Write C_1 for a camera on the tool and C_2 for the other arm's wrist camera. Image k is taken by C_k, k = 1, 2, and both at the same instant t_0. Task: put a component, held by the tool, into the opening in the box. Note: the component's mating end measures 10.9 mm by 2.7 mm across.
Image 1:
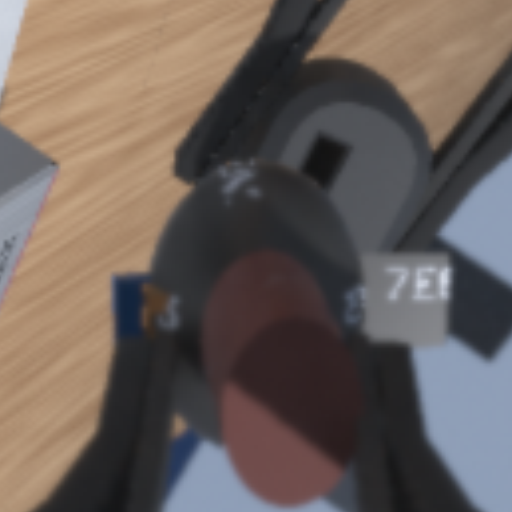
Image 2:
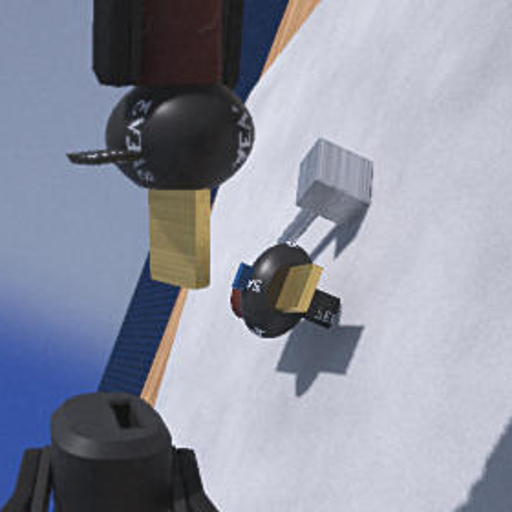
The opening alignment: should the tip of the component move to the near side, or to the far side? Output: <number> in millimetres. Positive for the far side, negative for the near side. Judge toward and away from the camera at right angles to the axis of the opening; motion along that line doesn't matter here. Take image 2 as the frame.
-5.4

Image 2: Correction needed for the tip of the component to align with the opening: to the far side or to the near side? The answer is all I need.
near side

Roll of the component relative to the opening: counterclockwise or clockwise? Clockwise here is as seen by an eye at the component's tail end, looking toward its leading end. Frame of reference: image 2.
counterclockwise

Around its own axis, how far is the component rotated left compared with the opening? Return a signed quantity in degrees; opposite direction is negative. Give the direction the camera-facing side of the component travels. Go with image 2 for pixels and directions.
-26

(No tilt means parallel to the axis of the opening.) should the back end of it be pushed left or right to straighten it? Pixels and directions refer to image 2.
right
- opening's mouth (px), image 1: (308, 189)
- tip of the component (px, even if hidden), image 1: (228, 235)
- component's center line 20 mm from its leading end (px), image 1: (253, 305)
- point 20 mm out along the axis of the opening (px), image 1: (329, 241)
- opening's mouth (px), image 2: (126, 413)
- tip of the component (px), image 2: (179, 283)
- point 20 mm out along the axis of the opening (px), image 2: (127, 287)
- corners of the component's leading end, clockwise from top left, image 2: (152, 279), (164, 276), (208, 287), (195, 290)
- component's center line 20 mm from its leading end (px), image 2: (177, 145)
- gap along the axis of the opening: 19.5 mm
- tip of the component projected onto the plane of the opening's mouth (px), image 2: (175, 402)
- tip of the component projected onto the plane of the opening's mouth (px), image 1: (218, 185)

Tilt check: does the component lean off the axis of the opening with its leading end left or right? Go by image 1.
left
